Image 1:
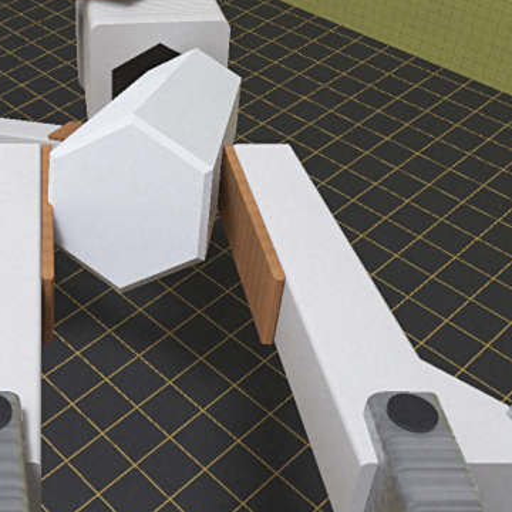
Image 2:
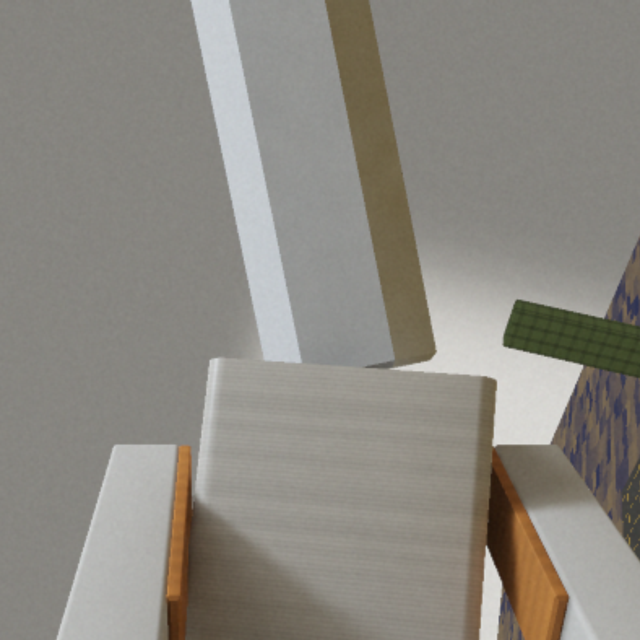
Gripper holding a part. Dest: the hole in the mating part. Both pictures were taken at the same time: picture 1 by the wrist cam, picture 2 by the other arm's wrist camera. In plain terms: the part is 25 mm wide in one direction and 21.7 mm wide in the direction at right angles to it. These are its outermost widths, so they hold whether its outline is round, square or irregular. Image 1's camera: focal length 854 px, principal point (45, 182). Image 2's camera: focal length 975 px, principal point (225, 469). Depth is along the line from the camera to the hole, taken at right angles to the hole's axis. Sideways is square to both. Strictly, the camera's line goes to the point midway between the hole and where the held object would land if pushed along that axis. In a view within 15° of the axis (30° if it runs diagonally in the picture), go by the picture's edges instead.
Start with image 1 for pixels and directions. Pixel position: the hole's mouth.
(158, 93)

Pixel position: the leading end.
(192, 100)

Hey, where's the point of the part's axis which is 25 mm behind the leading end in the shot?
(181, 118)

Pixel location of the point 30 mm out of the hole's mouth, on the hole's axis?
(174, 151)

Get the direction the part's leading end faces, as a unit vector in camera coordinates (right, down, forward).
[0.25, -0.24, 0.94]

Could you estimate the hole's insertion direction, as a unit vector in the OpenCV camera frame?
[0.00, -0.50, 0.86]

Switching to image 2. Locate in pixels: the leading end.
(353, 376)

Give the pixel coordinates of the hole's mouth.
(351, 397)

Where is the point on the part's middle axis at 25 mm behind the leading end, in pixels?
(320, 208)

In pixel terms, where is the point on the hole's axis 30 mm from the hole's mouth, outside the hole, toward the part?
(369, 195)

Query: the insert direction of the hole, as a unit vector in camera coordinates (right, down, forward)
[-0.11, 0.98, -0.15]

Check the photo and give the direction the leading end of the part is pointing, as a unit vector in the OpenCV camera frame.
[0.20, 0.98, 0.06]

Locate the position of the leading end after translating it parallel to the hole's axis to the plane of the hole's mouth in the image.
(350, 409)

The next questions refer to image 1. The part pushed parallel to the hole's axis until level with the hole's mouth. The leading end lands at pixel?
(189, 91)

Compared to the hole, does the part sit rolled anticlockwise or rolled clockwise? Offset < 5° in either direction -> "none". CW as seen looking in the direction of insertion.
none

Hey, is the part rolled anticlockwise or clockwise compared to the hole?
clockwise

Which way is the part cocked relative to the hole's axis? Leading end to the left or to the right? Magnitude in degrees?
9° right

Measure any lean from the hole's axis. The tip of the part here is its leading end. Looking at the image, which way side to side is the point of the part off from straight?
Right

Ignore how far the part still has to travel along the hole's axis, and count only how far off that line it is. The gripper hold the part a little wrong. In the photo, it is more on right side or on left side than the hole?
Right side

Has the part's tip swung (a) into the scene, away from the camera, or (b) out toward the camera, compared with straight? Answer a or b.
a

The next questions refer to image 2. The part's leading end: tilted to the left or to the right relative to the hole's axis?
right

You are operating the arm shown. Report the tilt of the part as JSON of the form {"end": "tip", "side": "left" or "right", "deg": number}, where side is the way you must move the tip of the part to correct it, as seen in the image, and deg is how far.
{"end": "tip", "side": "left", "deg": 16}
